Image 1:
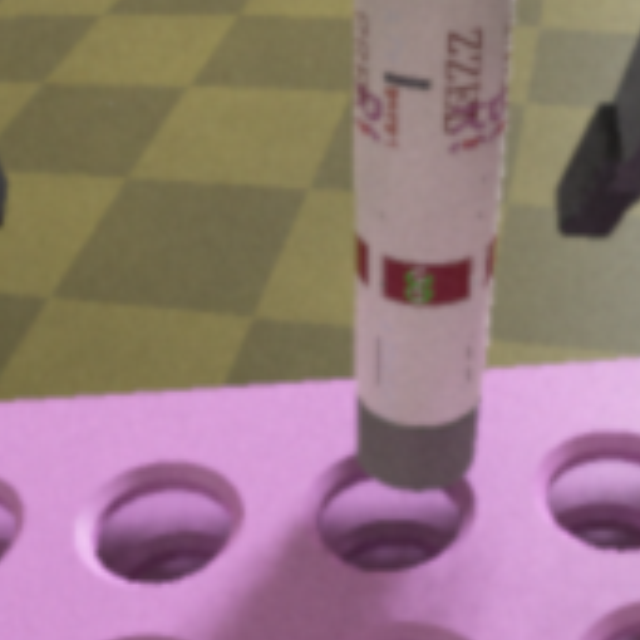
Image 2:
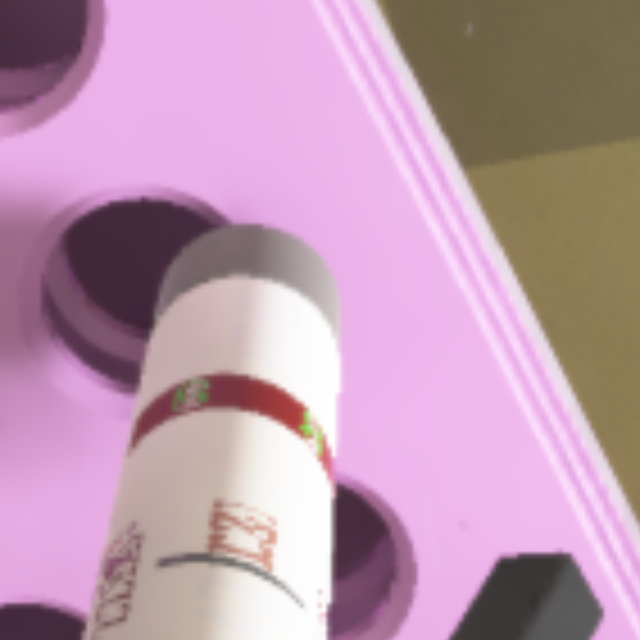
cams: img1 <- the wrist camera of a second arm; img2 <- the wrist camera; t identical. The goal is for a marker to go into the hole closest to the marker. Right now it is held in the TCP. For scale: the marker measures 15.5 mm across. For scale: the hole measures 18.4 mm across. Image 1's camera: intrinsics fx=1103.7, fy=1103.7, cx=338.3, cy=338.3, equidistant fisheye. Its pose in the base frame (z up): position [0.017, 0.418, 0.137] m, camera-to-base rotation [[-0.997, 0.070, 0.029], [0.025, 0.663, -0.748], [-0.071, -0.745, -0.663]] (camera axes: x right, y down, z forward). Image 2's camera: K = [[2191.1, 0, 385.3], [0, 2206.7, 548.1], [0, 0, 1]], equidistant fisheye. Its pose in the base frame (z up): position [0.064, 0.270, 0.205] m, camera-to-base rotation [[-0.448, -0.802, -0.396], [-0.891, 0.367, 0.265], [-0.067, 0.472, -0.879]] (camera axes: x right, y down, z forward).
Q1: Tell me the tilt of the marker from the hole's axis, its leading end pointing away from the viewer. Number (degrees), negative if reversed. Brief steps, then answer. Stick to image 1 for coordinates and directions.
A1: Leading end at (415, 453)
50 mm back along its center line: (430, 103)
If it were straight, that would be at (399, 98)
The difference has a component of 5.7 px toward the viewer
At about 4.15 px/mm, that's 5.7 / 4.15 = 1.4 mm
Its back end leans asin(1.4 / 50) = 2° that way, so its leading end points away from the viewer
Answer: 2
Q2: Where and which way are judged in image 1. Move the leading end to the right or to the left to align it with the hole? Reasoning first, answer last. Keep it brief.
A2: Leading end at (415, 453), hole at (388, 507)
Gap along the axis ≈ 0.6 mm
Pushed straight in, it lands at (415, 457)
Its miss has a component of 28.9 px to the right
Scale that way ≈ 7.89 px/mm
Offset = 28.9 / 7.89 = 3.7 mm
Answer: left
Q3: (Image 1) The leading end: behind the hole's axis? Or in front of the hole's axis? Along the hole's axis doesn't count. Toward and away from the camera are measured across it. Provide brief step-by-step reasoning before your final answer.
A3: Image 1: leading end at (415, 453), hole at (388, 507)
Image 2: leading end at (250, 303), hole at (142, 305)
Let g be the gap along the axis, d the offset away from image 1's camera, and s the offset to the right in image 1
s ≈ 3.7 mm
In image 1 it looks 6.7 mm out along the axis: 0.69 g + 0.72 d - 0.01 s = 6.7
In image 2 it looks -2.9 mm out along the axis: 0.36 g - 0.64 d + 0.68 s = -2.9
Solving: g = 0.6 mm, d = 8.8 mm
Answer: behind
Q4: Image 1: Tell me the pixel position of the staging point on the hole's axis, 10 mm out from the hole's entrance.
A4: (385, 448)
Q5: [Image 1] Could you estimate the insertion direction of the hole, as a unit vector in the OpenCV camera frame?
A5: [0.07, 0.79, 0.61]
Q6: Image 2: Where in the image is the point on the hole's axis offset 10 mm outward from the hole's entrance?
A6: (129, 347)
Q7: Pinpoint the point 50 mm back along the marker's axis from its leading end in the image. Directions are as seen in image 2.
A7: (209, 614)
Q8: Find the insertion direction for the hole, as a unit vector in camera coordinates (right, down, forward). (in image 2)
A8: [0.00, -0.44, 0.90]
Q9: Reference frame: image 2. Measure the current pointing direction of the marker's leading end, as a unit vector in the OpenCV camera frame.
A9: [0.00, -0.50, 0.86]
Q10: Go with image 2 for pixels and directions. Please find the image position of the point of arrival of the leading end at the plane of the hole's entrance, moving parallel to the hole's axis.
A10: (250, 301)
